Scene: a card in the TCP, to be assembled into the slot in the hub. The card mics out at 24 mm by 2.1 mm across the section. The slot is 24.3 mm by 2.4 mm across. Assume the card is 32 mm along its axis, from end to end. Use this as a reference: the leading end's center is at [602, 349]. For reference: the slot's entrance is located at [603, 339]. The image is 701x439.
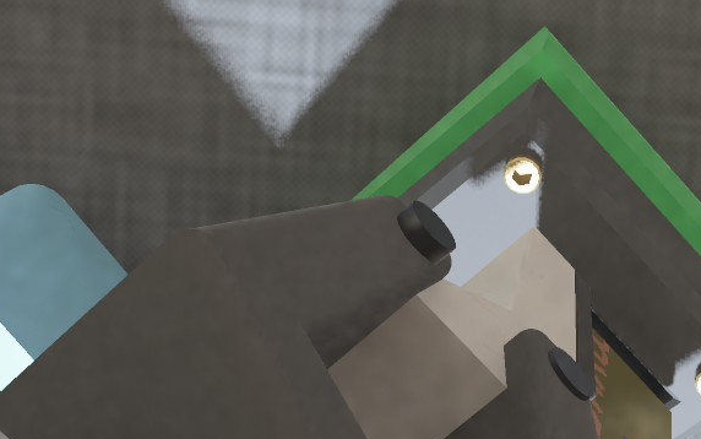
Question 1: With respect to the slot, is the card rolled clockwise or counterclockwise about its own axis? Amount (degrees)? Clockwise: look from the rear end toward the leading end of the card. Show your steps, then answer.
Across its leading end, its midline runs from [538, 280] to [665, 416]
Matched to the slot, that would run from [538, 280] to [665, 416]
So it's rolled about 0°
=> 0°
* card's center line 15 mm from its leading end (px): [595, 414]
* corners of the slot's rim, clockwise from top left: [532, 276], [547, 264], [673, 400], [658, 411]
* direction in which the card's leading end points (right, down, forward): [0.12, -0.34, 0.93]
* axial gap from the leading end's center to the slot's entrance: 2.6 mm
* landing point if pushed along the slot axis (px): [603, 339]
